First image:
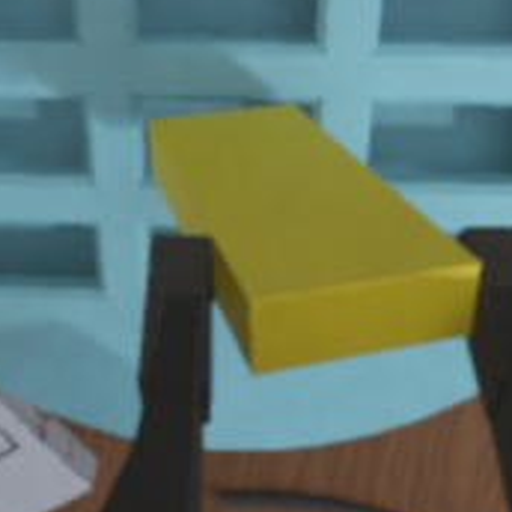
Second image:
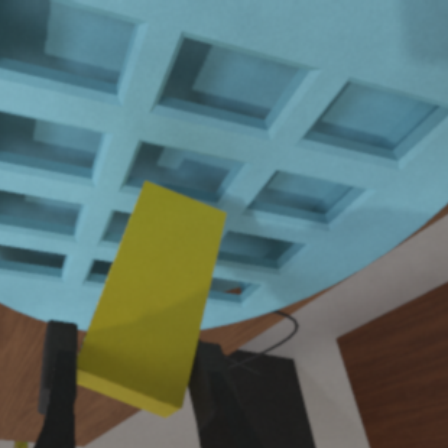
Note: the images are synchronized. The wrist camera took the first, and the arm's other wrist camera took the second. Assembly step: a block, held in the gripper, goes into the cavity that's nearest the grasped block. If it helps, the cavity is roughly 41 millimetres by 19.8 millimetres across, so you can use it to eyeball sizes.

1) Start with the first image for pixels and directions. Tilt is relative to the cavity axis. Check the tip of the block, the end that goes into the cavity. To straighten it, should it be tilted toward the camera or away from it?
Toward the camera
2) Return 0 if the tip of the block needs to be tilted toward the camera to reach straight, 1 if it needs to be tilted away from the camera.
0
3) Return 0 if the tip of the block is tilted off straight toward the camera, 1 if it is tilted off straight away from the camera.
1
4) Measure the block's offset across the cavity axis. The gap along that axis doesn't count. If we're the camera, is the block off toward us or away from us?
toward us
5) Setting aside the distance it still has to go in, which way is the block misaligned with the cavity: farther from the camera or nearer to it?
Nearer
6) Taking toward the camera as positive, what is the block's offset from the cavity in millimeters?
5 mm
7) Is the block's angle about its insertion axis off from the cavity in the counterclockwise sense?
Yes.
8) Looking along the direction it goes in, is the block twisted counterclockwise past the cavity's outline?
Yes.
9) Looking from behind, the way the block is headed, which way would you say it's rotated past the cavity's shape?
Counterclockwise.
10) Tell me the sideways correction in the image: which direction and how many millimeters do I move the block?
Right, 1 mm
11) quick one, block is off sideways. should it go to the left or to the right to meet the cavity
to the right
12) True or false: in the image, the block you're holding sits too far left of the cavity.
True
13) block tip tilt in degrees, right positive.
-17.1
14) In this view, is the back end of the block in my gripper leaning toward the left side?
No
